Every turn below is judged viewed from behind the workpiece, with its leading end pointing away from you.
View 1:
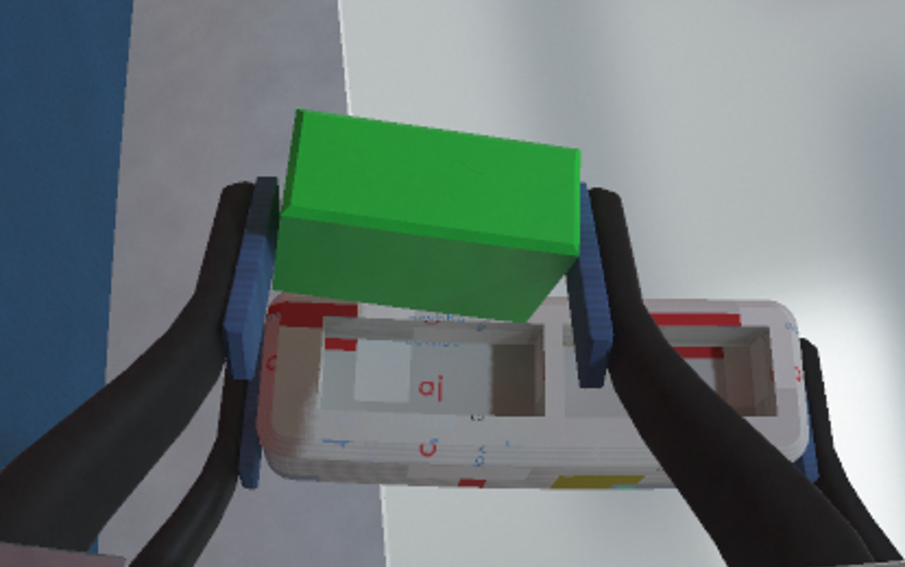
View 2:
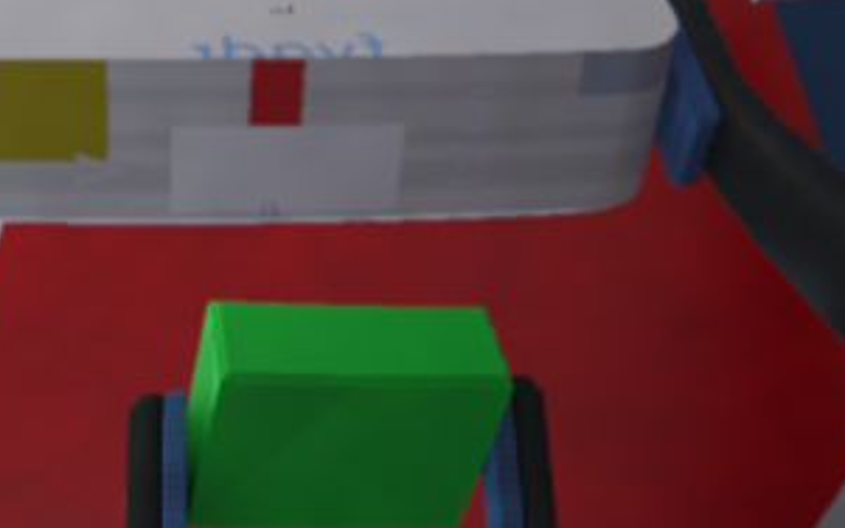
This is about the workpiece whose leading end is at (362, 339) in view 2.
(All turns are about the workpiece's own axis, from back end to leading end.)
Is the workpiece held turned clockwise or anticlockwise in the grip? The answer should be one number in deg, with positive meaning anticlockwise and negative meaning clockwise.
-3
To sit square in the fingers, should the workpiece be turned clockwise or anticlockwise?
Anticlockwise
